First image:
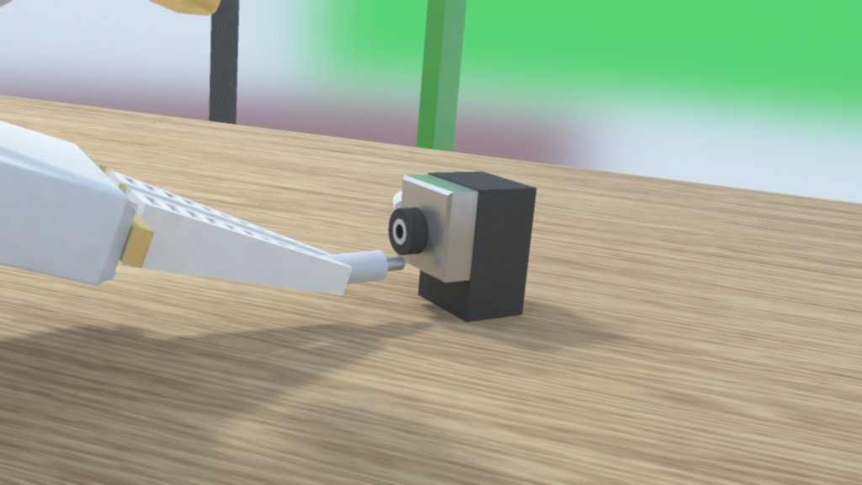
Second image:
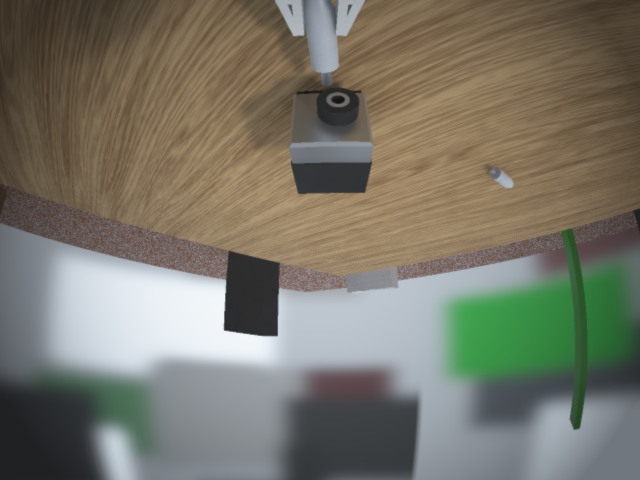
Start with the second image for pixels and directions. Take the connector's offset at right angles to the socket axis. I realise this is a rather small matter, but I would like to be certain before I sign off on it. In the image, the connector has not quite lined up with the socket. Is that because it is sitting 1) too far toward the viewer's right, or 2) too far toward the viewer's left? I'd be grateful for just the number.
2
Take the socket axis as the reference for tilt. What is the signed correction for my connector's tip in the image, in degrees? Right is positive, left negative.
-3°
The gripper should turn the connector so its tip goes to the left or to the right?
So the tip goes to the left.
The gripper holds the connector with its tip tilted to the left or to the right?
The tip is tilted to the right.
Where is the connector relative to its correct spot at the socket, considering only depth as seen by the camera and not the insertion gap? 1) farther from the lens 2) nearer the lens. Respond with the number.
1
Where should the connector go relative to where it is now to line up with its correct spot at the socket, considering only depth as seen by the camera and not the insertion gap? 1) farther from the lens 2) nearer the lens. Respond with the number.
2
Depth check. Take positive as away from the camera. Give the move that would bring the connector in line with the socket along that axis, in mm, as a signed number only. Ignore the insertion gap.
-11.8
